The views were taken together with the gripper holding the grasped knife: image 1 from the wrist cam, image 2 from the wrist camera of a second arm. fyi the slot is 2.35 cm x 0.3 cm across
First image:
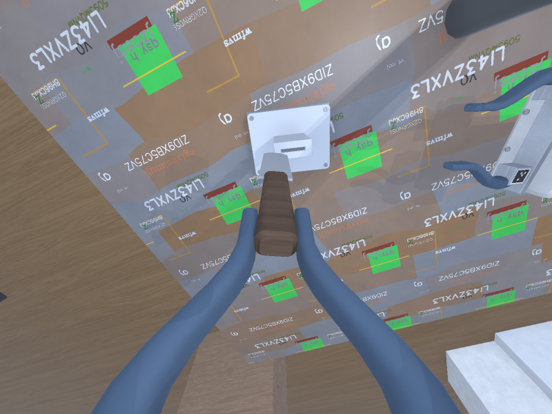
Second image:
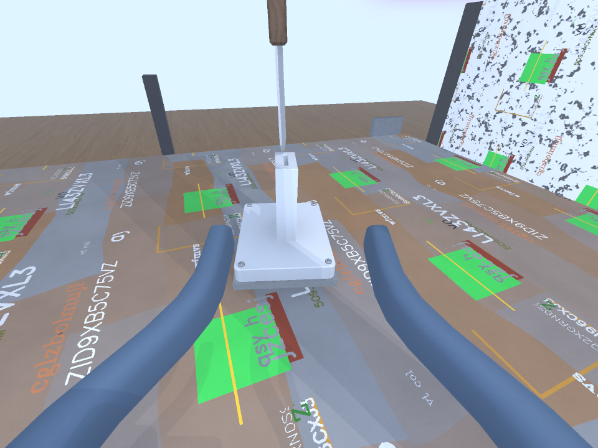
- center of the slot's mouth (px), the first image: (293, 149)
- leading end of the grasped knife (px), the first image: (275, 153)
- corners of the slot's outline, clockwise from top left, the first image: (281, 149), (305, 146), (305, 150), (281, 152)
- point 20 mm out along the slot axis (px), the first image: (294, 153)
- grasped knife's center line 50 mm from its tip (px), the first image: (275, 168)
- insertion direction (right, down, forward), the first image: [0.00, -0.43, 0.90]
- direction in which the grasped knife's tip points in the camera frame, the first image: [0.00, -0.47, 0.88]
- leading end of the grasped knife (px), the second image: (283, 150)
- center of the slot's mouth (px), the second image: (285, 159)
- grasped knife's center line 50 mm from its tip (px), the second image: (280, 83)
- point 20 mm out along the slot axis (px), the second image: (285, 133)
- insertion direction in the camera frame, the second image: [-0.03, 0.83, 0.56]
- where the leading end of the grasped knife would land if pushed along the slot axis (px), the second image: (283, 152)
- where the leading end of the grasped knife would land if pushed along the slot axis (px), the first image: (275, 152)
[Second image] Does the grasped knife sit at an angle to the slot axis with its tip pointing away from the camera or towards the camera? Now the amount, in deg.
0 deg
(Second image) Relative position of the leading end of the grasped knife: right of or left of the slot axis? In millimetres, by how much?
left, 1.7 mm
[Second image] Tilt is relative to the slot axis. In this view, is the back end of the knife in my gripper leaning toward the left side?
Yes
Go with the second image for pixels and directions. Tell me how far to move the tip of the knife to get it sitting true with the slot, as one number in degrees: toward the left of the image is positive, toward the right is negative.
2°
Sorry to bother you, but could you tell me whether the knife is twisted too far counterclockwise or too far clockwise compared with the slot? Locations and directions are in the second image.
Clockwise
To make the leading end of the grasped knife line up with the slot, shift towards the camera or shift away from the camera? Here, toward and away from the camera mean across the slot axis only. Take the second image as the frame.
towards
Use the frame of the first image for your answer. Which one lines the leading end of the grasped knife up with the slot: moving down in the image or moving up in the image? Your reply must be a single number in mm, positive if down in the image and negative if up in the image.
-2.9
